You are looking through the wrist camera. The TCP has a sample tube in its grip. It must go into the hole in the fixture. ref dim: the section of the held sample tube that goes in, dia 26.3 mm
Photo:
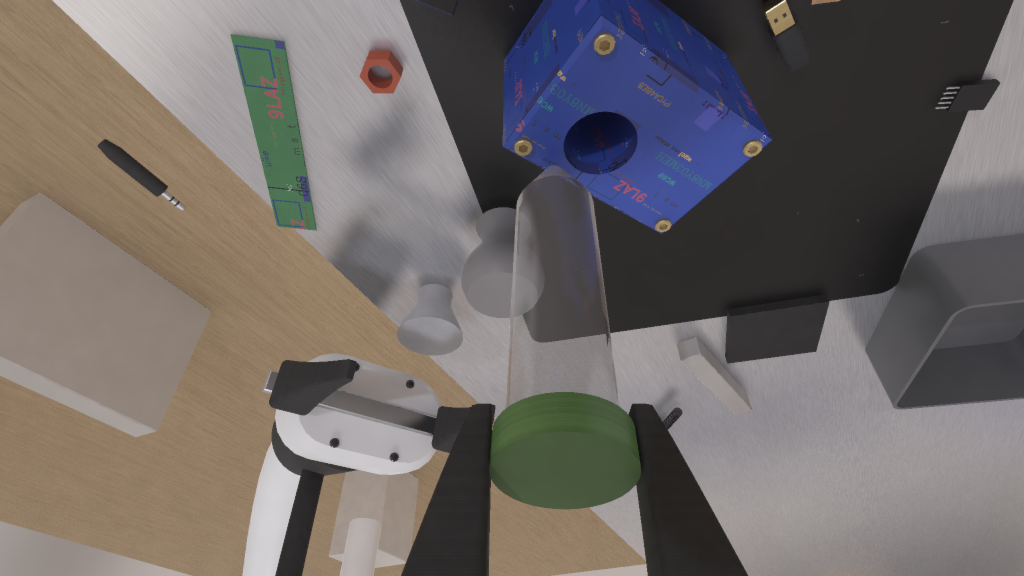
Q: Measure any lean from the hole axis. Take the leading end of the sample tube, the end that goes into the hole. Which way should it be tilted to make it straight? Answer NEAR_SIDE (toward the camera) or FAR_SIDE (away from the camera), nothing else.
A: NEAR_SIDE

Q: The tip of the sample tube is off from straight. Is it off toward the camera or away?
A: away

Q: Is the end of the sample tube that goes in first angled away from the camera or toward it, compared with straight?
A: away

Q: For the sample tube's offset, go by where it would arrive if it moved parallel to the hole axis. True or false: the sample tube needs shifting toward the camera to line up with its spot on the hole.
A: True

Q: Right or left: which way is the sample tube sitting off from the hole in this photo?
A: left

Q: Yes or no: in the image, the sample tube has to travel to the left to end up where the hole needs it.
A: No

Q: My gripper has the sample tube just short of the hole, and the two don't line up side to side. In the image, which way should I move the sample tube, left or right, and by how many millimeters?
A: Right, 18.2 mm
